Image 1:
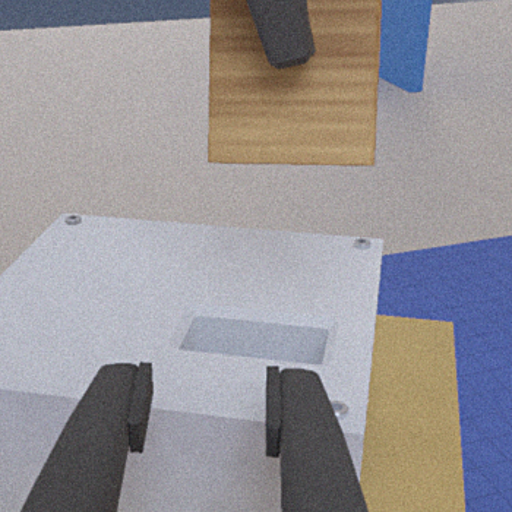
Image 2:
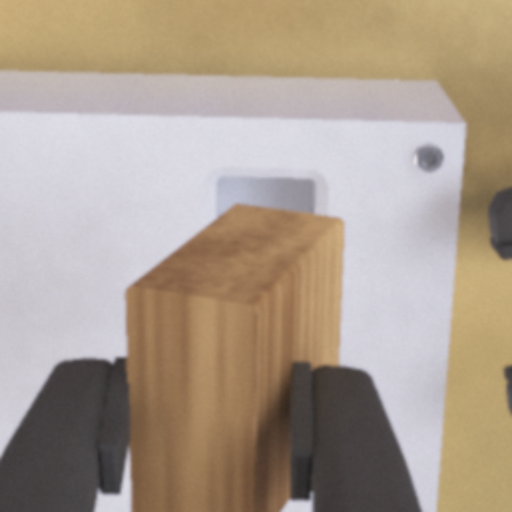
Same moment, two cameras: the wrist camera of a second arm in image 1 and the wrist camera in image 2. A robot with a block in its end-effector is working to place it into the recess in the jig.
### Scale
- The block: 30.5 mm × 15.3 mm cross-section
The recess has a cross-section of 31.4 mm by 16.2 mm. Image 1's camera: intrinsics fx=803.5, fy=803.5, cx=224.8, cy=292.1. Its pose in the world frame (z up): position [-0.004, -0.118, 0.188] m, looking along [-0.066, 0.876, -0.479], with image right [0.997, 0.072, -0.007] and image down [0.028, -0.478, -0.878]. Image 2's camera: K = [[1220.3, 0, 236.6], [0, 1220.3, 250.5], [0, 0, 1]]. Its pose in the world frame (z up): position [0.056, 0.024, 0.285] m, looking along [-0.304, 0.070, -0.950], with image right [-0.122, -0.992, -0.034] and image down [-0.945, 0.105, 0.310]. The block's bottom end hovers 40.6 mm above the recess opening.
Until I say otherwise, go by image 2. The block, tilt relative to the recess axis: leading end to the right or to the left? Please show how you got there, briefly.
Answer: Leading end at [285, 320]
30 mm back along its center line: [191, 423]
If it were straight, that would be at [286, 421]
The difference has a component of 95.4 px to the left
At about 9.23 px/mm, that's 95.4 / 9.23 = 10.3 mm
Its back end leans asin(10.3 / 30) = 20° that way, so its leading end points to the right
=> Right
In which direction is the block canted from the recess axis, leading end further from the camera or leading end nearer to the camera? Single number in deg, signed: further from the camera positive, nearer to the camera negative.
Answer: -3
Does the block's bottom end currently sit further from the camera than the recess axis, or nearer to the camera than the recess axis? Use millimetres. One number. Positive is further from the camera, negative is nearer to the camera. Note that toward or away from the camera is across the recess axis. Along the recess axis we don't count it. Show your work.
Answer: Image 2: leading end at [285, 320], recess at [263, 272]
Image 1: leading end at [293, 164], recess at [254, 332]
Let g be the gap along the axis, d the offset away from image 2's camera, and s the offset to the right in image 2
s ≈ 3.3 mm
In image 2 it looks 6.1 mm out along the axis: 0.33 g + 0.94 d - 0.02 s = 6.1
In image 1 it looks 32.3 mm out along the axis: 0.85 g + 0.08 d - 0.51 s = 32.3
Solving: g = 40.7 mm, d = -7.7 mm
=> -7.7
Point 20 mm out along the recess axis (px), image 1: [255, 250]
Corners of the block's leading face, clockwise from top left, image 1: [206, 162], [372, 165], [374, 166], [223, 163]
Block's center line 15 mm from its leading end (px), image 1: [295, 84]
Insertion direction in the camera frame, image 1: [0.01, 0.88, 0.48]
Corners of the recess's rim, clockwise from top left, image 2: [215, 178], [316, 181], [309, 362], [213, 359]
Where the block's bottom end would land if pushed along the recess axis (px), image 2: [284, 229]
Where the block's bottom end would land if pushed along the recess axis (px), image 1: [286, 343]
